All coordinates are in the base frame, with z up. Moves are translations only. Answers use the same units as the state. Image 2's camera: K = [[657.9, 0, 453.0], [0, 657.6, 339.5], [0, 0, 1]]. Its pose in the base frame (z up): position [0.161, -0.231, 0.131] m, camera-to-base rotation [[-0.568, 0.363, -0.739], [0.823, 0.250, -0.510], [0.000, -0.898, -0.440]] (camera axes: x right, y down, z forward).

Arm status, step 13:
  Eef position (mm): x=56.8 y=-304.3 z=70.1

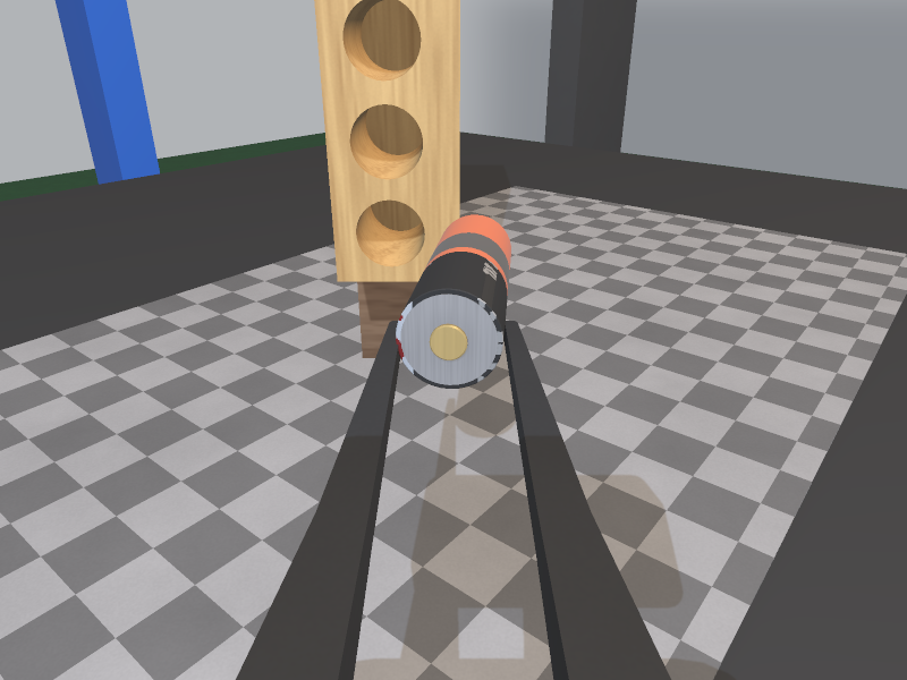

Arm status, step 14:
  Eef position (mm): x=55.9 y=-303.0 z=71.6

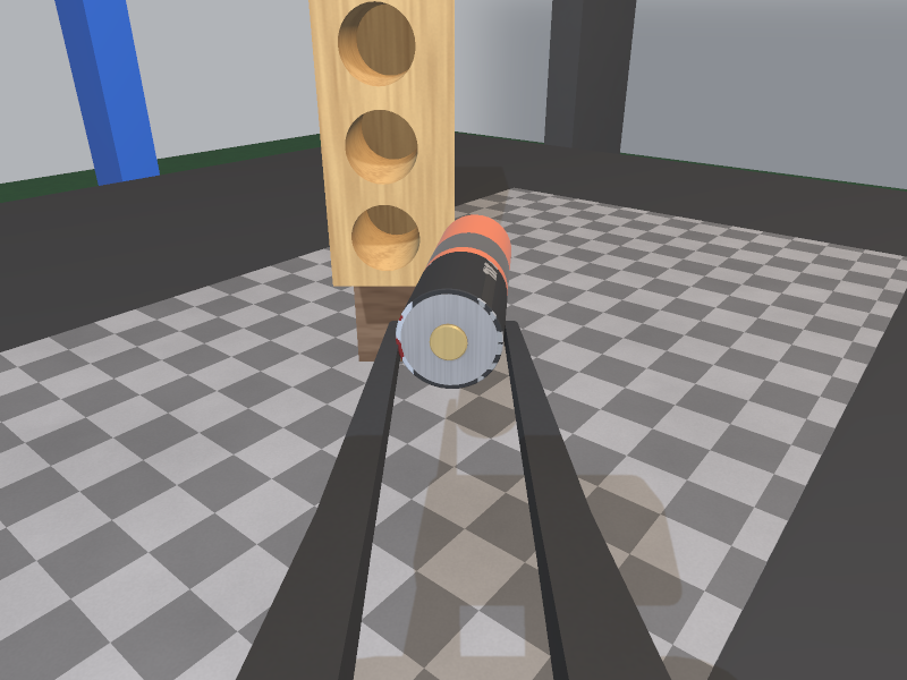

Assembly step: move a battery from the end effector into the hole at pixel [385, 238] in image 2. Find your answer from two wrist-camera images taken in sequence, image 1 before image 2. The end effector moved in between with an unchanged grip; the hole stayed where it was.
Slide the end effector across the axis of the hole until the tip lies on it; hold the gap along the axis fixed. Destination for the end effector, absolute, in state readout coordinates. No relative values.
x=71.9 y=-326.2 z=68.4
